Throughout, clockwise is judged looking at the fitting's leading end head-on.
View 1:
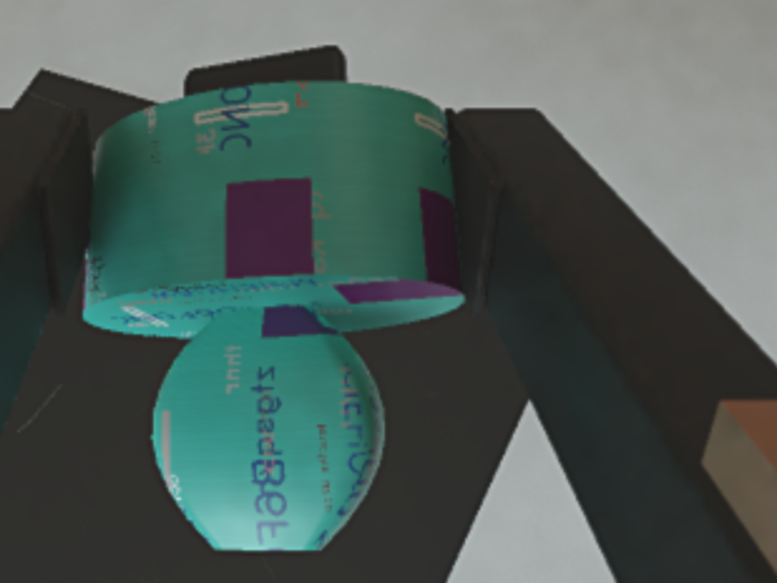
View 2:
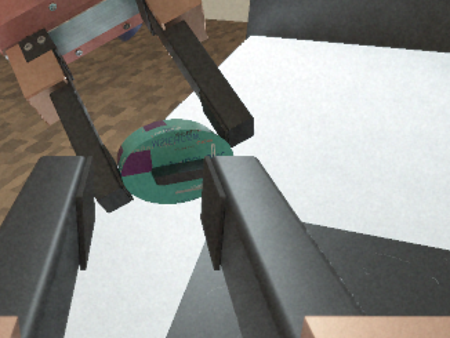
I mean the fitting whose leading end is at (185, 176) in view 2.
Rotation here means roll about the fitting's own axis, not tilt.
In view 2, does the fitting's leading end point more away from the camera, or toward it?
toward

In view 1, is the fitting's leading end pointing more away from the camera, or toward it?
away

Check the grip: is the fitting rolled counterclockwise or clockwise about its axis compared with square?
clockwise
